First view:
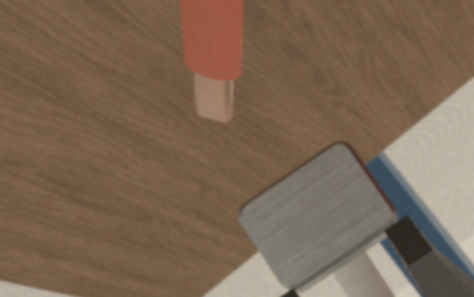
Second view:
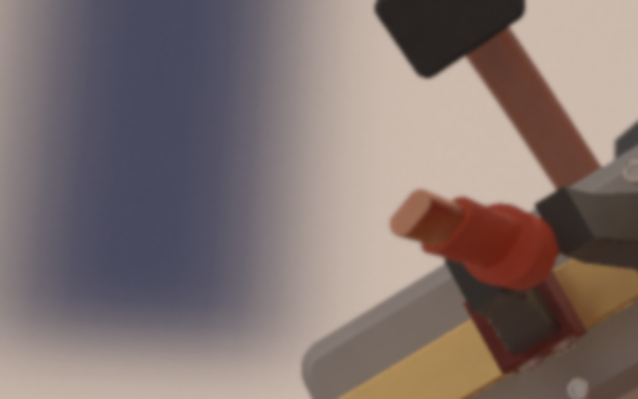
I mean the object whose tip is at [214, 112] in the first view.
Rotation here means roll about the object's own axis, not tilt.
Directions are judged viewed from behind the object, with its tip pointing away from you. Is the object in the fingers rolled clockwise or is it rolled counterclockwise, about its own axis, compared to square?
clockwise
